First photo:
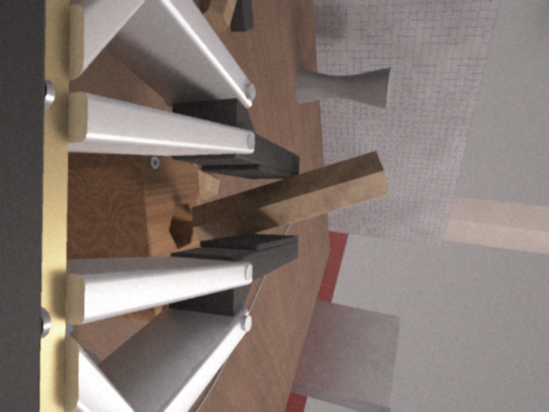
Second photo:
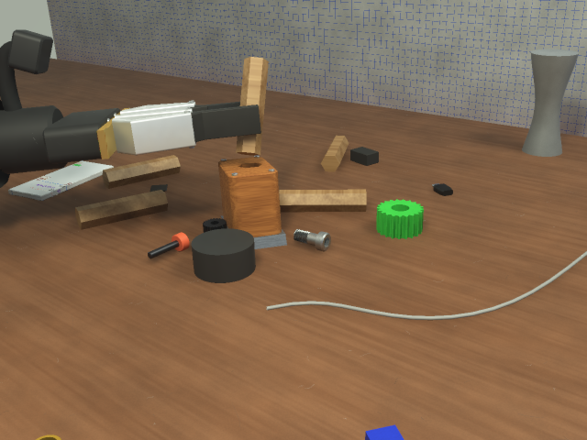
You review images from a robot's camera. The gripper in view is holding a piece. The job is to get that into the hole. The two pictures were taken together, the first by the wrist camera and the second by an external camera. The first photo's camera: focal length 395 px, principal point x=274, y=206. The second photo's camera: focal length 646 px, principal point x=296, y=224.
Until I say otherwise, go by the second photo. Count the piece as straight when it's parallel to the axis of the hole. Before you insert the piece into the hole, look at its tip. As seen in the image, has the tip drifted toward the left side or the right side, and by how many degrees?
The left side, 9.6 degrees
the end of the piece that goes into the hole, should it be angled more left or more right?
right
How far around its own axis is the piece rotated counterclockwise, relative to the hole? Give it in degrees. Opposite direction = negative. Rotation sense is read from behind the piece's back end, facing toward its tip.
-8.6
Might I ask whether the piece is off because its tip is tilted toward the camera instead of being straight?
Yes
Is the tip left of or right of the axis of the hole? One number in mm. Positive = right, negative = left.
-1.1
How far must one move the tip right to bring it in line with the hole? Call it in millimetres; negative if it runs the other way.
1.1
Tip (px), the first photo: x=201, y=227
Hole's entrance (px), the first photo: x=183, y=225
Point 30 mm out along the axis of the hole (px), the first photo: x=243, y=227
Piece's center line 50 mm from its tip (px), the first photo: x=309, y=194
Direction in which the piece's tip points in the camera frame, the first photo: [-0.95, 0.28, 0.16]
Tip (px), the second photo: x=248, y=153
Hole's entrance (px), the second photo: x=250, y=165
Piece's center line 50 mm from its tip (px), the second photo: x=253, y=95
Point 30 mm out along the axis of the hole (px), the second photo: x=247, y=130
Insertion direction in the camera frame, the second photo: [0.06, 0.95, 0.30]
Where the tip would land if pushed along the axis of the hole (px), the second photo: x=249, y=165
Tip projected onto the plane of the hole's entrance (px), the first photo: x=181, y=226
